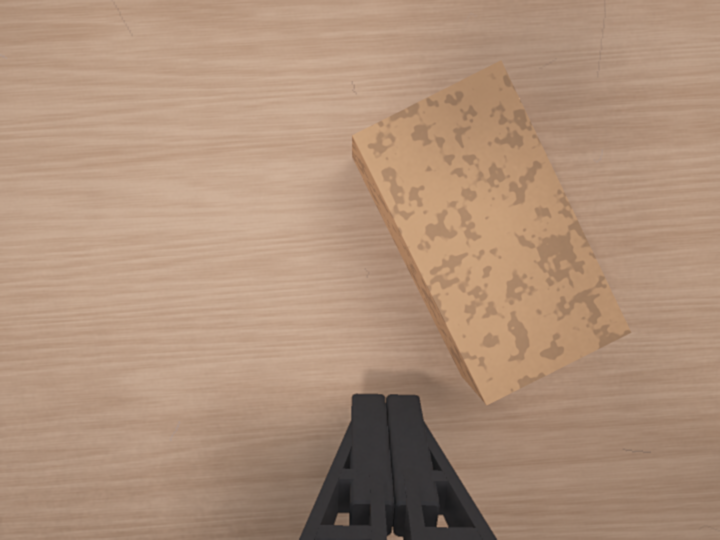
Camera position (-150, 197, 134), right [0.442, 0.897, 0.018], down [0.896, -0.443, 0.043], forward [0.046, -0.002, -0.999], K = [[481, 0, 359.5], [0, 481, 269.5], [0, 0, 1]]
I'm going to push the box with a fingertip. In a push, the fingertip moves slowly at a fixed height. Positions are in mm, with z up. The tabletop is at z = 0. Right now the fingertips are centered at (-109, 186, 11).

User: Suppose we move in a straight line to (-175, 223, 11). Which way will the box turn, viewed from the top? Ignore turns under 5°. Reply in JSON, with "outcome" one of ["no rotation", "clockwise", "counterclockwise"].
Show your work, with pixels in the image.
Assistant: The push goes from (384, 408) to (402, 117).
In the image, it goes mostly up.
The center of mass is at (478, 236).
The push's line passes left of the center of mass.
Pushing up, left of the center of mass, turns it clockwise.
Answer: {"outcome": "clockwise"}
